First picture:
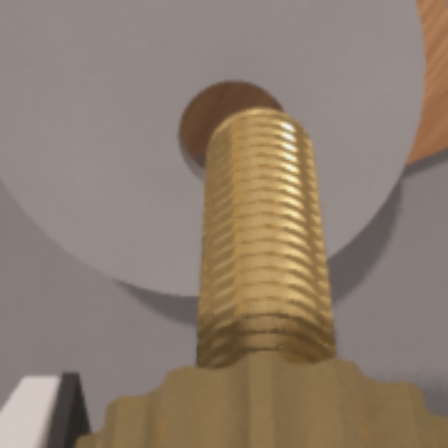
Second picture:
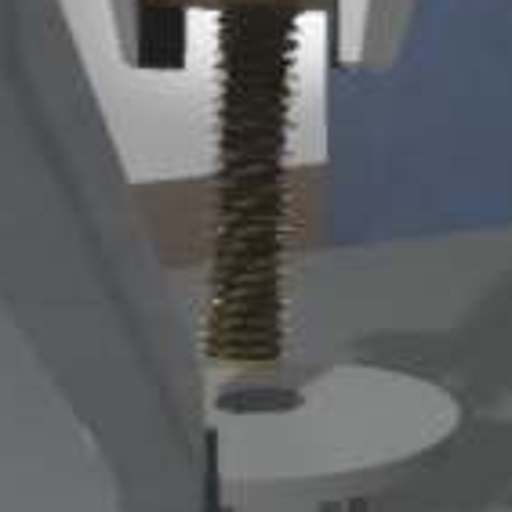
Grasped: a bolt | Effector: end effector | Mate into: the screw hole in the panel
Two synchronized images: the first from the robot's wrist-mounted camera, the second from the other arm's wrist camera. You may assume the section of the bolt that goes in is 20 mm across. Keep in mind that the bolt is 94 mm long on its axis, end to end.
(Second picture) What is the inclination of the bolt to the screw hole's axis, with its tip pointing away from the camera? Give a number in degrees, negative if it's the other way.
-8
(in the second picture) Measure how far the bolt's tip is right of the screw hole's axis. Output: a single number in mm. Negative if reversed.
-3.8
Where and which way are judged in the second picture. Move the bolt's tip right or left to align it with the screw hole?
Right
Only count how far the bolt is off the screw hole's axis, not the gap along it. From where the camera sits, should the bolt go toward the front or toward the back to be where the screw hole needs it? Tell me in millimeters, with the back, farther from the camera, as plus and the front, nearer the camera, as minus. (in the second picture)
-2.8 mm
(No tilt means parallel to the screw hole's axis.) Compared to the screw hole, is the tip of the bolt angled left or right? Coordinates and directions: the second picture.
Left.
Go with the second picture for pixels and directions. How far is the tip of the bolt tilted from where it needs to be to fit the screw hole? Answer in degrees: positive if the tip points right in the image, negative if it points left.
-5°
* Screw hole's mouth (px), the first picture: [234, 138]
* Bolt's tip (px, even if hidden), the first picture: [260, 157]
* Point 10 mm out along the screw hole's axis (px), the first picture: [233, 159]
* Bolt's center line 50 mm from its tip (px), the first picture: [266, 347]
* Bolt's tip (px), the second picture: [242, 361]
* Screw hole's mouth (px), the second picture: [260, 400]
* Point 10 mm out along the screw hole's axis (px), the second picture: [259, 358]
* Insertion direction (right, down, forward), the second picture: [0.06, 0.91, 0.41]
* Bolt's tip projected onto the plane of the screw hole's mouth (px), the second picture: [243, 397]
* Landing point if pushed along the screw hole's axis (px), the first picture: [259, 139]
